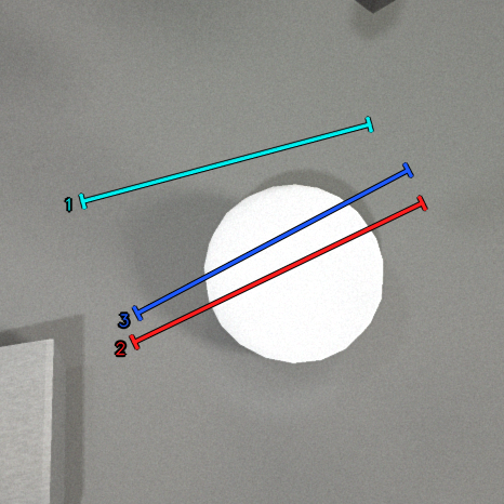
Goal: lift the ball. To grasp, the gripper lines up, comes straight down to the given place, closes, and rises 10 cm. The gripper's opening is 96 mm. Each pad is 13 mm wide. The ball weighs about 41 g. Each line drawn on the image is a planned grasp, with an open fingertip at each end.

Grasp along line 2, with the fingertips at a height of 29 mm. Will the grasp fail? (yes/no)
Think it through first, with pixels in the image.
Open fingertips: (134, 342) and (422, 203)
Way in: clear.
The fingers overlap it by 22 mm from their tips.
Width at the pads: 49 mm
Once gripped, the pads press on it about 10° from head-on.
Weight: about 41 g
Center of mass: (292, 272), 1 mm horizontally from the middle of where it's gripped
The pads can hold that.
Answer: no
